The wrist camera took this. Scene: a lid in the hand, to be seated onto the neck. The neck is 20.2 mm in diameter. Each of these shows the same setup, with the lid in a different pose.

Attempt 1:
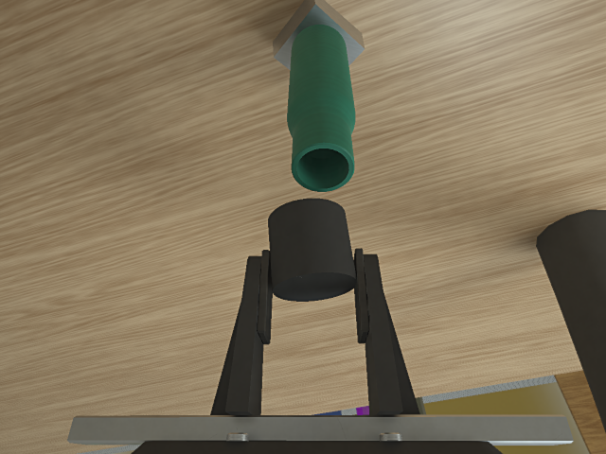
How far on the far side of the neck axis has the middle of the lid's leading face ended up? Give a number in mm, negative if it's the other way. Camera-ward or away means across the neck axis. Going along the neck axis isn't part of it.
11.6
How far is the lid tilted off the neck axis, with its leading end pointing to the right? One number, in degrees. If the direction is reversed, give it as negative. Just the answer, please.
-6
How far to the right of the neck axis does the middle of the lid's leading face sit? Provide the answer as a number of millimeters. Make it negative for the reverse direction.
-5.4
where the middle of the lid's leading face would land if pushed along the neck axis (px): [306, 196]
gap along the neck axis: 10.2 mm

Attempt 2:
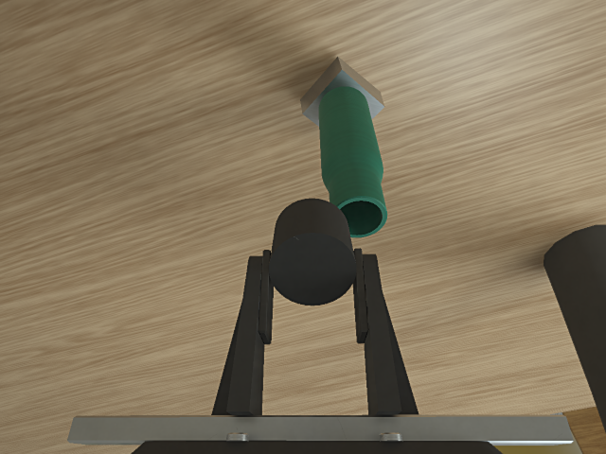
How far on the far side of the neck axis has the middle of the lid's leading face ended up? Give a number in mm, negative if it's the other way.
-3.3
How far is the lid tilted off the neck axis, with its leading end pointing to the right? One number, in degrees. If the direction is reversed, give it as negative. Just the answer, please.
-2
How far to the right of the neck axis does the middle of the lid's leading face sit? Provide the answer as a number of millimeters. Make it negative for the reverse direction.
-16.6
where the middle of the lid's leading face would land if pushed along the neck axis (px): [311, 215]
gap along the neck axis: 8.2 mm
